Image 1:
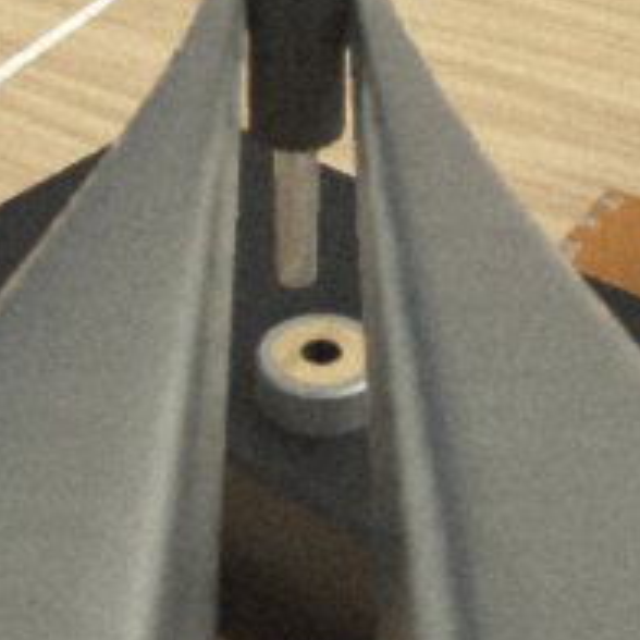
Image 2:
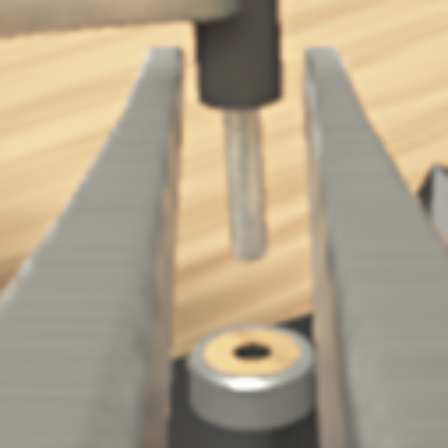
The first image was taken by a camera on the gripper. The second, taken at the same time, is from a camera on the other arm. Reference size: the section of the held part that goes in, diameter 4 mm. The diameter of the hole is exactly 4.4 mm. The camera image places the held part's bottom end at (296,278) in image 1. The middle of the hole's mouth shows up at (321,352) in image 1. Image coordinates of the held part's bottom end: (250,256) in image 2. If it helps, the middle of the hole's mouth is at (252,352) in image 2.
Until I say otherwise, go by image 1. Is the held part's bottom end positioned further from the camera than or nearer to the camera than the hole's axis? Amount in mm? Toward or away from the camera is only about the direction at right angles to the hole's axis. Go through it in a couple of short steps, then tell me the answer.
Image 1: bottom at (296,278), hole at (321,352)
Image 2: bottom at (250,256), hole at (252,352)
Let g be the gap along the axis, d the offset away from image 1's camera, and s the offset to the right in image 1
s ≈ -2.5 mm
In image 1 it looks 7.2 mm out along the axis: 0.77 g + 0.64 d + 0.01 s = 7.2
In image 2 it looks 0.0 mm across the axis (right is positive): 0.95 d - 0.3 s = 0.0
Solving: g = 10.0 mm, d = -0.8 mm
So: Nearer, 0.8 mm
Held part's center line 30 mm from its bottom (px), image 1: (296,10)
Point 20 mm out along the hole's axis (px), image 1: (323,191)
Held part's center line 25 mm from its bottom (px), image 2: (237,31)
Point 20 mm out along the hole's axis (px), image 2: (248,180)
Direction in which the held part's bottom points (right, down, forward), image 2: [0.05, 0.96, 0.28]
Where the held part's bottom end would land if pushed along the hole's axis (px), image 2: (252,340)
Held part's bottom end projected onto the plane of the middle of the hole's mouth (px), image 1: (296,356)
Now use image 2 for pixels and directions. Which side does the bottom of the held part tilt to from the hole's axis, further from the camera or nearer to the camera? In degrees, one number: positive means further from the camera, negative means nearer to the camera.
0
